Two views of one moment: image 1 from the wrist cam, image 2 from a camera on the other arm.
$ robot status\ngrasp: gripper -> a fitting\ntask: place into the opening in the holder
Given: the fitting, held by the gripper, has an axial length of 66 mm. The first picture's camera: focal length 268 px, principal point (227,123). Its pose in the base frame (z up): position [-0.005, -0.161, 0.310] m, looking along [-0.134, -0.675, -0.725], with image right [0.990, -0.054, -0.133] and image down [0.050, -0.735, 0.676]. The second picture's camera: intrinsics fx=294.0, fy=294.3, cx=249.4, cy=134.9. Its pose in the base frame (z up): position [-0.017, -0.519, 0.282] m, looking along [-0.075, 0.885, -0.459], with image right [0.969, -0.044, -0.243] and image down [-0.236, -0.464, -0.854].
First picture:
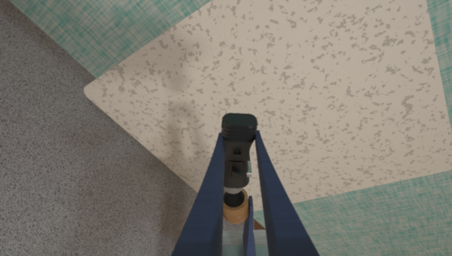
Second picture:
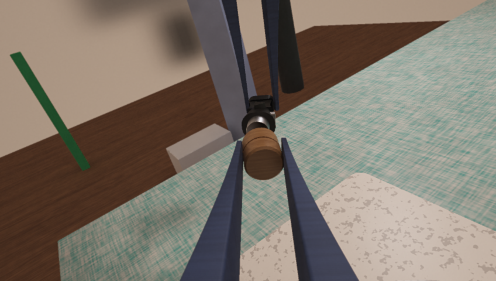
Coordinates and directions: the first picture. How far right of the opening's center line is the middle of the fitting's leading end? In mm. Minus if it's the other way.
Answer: 0
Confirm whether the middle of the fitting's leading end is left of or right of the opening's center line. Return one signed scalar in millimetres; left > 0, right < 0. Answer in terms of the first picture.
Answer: 0
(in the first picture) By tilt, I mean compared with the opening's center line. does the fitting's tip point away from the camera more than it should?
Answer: no
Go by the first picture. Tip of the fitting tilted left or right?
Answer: Left
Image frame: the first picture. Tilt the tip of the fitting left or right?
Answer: Right
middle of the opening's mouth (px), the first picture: (233,197)
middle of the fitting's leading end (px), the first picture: (232,185)
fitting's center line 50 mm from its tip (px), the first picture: (237,138)
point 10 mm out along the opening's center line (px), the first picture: (233,190)
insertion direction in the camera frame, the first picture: [0.08, 0.73, 0.68]
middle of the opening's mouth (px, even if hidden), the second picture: (260,144)
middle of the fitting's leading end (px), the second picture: (257,131)
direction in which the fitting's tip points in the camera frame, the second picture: [-0.08, 0.41, -0.91]
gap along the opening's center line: 17 mm
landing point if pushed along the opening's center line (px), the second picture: (260,144)
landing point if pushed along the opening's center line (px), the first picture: (234,197)
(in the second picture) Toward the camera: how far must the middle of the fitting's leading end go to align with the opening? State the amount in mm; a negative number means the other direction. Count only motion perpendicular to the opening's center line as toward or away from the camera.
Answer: 0
